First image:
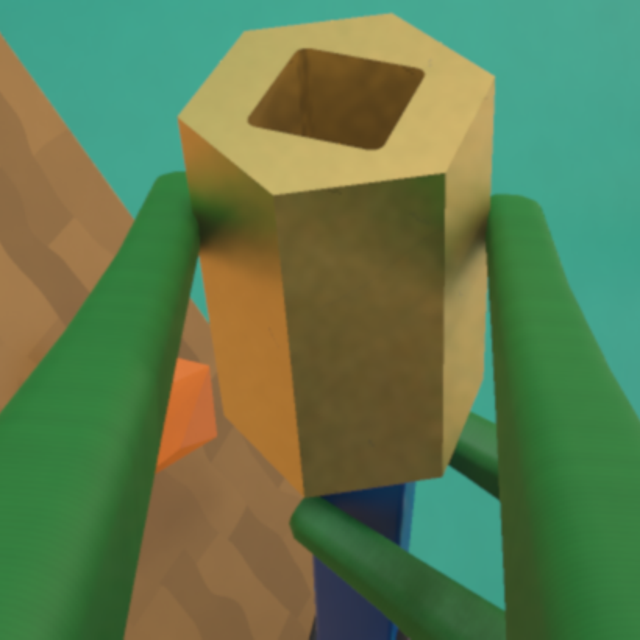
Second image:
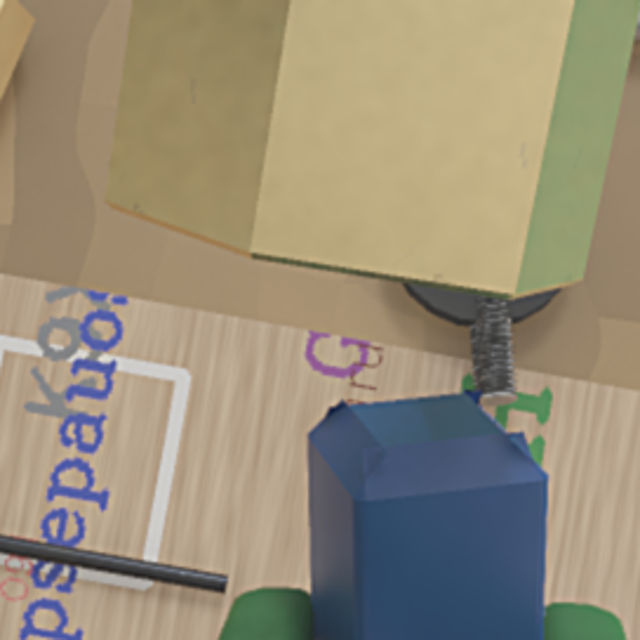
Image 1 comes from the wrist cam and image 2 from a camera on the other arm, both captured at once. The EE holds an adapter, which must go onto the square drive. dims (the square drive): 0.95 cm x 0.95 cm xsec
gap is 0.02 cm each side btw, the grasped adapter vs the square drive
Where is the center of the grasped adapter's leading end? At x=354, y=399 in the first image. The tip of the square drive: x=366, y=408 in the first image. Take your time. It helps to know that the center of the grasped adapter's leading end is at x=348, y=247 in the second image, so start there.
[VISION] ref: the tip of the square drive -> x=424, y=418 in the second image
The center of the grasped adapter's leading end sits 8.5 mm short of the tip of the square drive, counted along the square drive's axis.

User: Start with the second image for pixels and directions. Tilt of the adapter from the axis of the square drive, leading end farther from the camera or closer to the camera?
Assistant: closer
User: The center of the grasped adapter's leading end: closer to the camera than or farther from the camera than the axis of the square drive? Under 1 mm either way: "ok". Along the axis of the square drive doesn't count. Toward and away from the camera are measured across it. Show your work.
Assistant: The second image: leading end at x=348, y=247, square drive at x=424, y=418
The first image: leading end at x=354, y=399, square drive at x=366, y=408
Let g be the gap along the axis, d the offset away from the second image's camera, and s the offset to the right in the second image
s ≈ -3.5 mm
In the second image it looks 7.7 mm out along the axis: 0.94 g + 0.35 d + 0.01 s = 7.7
In the first image it looks -1.0 mm across the axis (right is positive): -0.88 d + 0.47 s = -1.0
Solving: g = 8.5 mm, d = -0.7 mm
Final answer: ok
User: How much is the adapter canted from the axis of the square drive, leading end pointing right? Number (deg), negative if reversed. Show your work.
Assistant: Leading end at x=348, y=247
10 mm back along its center line: x=388, y=18
If it were straight, that would be at x=345, y=17
The difference has a component of 42.8 px right
At about 23.09 px/mm, that's 42.8 / 23.09 = 1.9 mm
Its rear end leans asin(1.9 / 10) = 11° that way, so its leading end points left
Final answer: -11
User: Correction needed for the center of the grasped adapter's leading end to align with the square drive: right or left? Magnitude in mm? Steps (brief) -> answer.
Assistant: Leading end at x=348, y=247, square drive at x=424, y=418
Gap along the axis ≈ 8.5 mm
Pushed straight on, it lands at x=350, y=424
Its miss has a component of 74.6 px left
Scale that way ≈ 21.2 px/mm
Offset = 74.6 / 21.2 = 3.5 mm
Final answer: right, 3.5 mm
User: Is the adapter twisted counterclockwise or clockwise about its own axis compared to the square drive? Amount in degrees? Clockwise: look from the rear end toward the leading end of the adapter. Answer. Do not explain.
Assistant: clockwise, 8°
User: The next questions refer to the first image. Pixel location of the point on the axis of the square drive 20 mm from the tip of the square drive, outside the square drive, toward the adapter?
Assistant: x=369, y=293
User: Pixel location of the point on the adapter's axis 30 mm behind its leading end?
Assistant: x=338, y=115
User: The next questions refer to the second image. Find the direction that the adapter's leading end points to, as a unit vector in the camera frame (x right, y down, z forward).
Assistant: [-0.17, 0.94, 0.30]
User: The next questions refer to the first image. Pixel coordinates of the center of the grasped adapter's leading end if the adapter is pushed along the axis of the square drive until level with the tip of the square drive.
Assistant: x=354, y=442
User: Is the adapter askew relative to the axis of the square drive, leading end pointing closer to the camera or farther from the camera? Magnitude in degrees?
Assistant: closer, 14°
